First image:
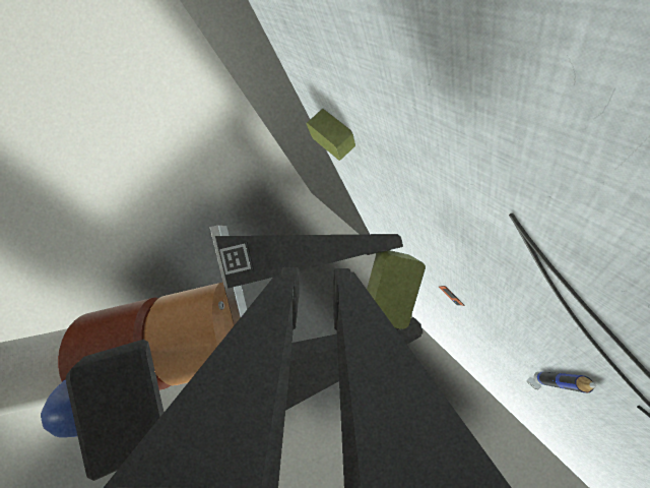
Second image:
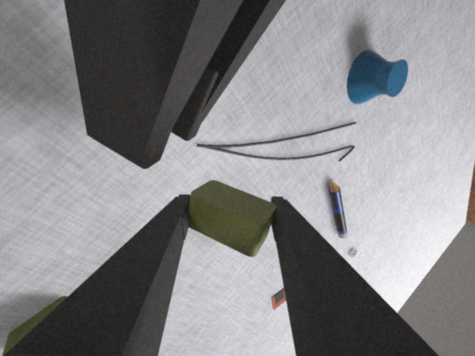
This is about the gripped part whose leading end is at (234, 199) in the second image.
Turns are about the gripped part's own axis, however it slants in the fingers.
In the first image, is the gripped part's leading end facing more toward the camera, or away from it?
toward
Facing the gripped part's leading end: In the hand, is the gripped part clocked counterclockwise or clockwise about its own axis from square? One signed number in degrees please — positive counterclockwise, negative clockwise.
-26
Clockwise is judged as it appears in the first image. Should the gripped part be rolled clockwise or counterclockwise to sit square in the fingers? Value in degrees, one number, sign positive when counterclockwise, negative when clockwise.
26
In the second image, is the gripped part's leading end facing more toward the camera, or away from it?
toward
